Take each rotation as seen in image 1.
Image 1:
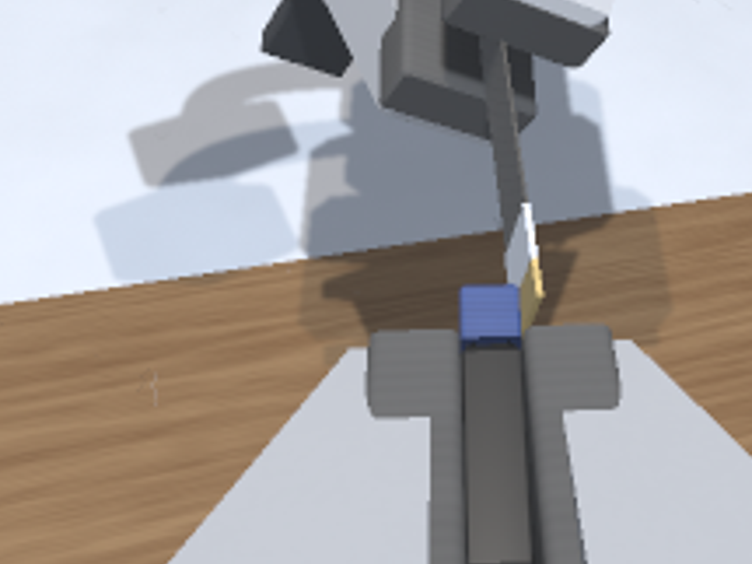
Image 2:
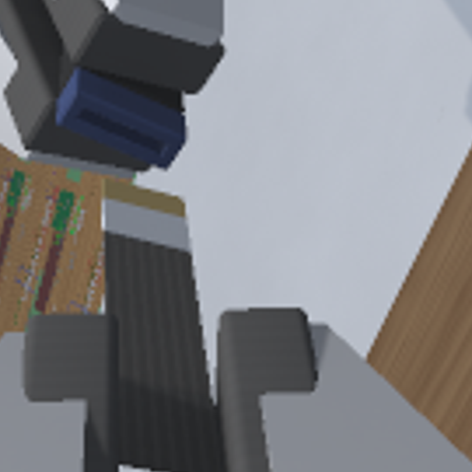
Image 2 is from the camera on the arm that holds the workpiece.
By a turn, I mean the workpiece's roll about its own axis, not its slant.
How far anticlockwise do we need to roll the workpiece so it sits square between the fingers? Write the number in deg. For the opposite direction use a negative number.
-19

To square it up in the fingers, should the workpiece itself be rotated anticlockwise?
No
